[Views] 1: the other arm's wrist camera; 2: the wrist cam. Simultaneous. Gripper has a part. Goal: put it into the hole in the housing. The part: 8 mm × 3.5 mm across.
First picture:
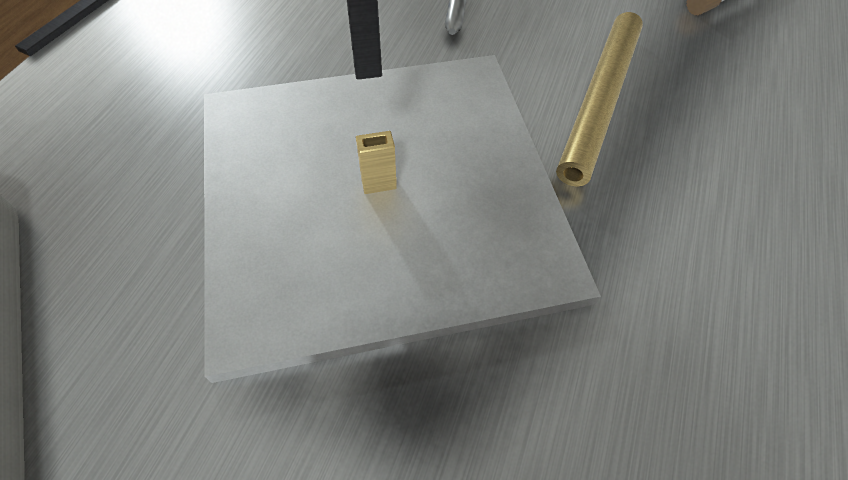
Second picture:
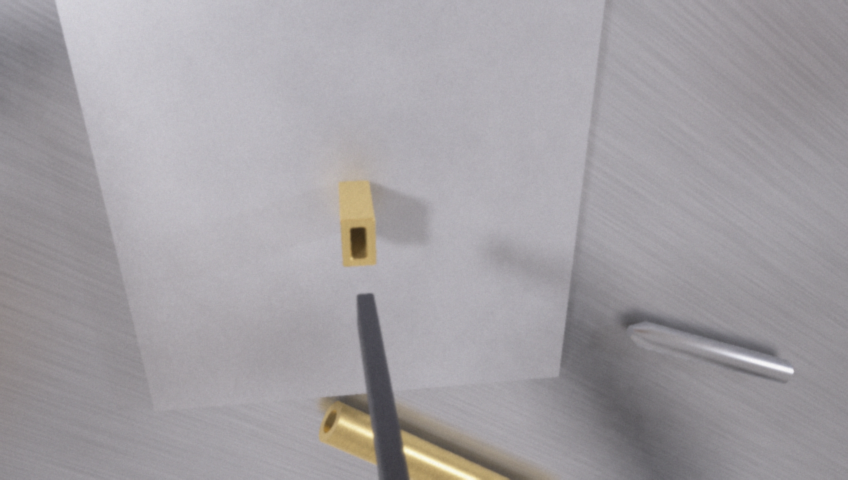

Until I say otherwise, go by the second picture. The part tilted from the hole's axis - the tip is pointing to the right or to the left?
Left

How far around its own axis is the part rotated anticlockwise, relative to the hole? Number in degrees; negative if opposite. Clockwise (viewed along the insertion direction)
-1

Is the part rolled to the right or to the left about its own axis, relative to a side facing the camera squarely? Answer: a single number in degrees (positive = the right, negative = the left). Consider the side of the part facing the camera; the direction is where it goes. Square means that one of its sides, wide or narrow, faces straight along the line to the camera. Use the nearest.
+7

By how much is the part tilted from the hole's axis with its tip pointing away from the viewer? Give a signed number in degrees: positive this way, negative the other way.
0
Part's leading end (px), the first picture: [368, 75]
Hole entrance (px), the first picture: [375, 140]
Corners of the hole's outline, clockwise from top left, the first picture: [362, 138], [386, 134], [388, 143], [363, 146]
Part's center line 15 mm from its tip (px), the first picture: [364, 31]
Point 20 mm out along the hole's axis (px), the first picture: [371, 97]
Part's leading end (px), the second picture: [365, 309]
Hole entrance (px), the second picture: [358, 243]
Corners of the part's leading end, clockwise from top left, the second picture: [356, 293], [374, 291], [374, 325], [357, 327]
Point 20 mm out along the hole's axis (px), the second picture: [363, 287]
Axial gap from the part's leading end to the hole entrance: 28.6 mm
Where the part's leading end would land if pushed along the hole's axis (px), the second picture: [358, 243]
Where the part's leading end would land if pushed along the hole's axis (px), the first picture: [374, 140]
